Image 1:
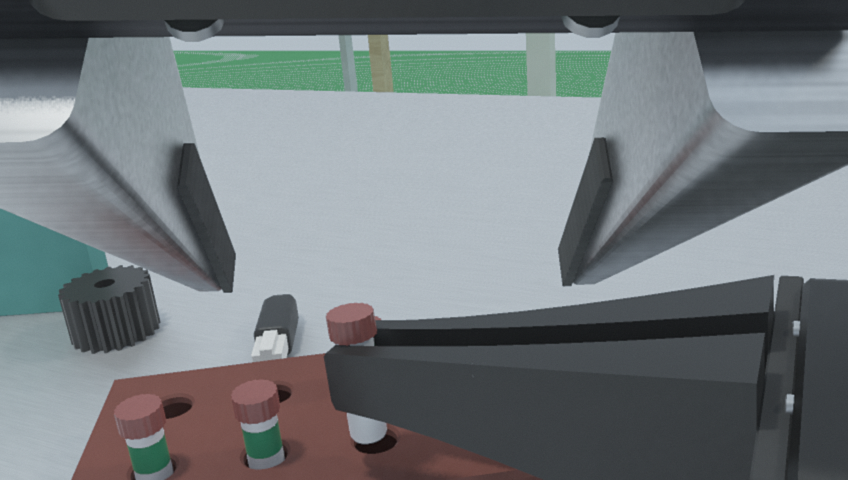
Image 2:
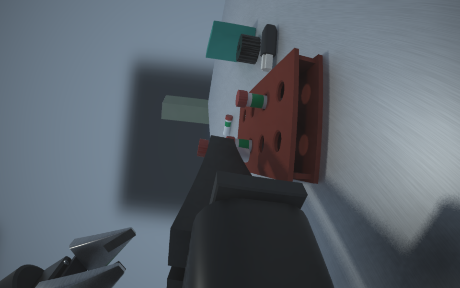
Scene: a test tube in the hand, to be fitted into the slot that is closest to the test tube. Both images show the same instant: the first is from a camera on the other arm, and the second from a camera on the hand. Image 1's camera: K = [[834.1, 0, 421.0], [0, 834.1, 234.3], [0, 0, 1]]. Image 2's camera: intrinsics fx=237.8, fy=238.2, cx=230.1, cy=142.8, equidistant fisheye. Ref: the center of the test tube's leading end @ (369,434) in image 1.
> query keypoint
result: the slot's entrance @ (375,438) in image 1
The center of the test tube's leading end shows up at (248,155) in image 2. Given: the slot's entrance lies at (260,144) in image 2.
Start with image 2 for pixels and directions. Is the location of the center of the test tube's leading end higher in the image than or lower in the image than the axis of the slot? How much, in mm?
Lower, 9.7 mm
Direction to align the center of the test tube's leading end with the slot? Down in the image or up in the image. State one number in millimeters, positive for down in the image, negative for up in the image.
-9.7
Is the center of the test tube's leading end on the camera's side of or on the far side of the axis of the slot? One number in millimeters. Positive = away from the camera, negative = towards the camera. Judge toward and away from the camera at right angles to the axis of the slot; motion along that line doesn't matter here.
1.0
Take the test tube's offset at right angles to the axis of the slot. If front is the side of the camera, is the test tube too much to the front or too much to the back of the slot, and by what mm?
Too much to the back, 1.0 mm.
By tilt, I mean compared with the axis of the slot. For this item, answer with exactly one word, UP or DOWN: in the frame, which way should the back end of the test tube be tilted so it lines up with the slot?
DOWN
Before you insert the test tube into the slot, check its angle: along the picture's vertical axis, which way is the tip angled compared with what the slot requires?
Down
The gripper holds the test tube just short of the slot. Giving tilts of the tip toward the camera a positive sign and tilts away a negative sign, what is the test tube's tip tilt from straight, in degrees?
+2°
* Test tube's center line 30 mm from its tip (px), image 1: (353,337)
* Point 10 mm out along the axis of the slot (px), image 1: (371,409)
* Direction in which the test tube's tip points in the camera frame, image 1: [0.12, 0.94, 0.31]
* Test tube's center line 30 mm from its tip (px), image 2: (208,149)
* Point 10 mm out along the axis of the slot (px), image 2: (248,142)
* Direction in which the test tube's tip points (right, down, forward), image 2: [0.98, 0.17, 0.14]
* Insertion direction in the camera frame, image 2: [0.98, 0.10, 0.18]
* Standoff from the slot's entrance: 8.5 mm
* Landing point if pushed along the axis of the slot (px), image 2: (259,156)
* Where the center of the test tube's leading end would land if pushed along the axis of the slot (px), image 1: (372,459)
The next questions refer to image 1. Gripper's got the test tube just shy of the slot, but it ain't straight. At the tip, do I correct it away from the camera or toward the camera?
Away
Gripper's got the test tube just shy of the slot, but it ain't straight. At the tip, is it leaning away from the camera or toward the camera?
Toward
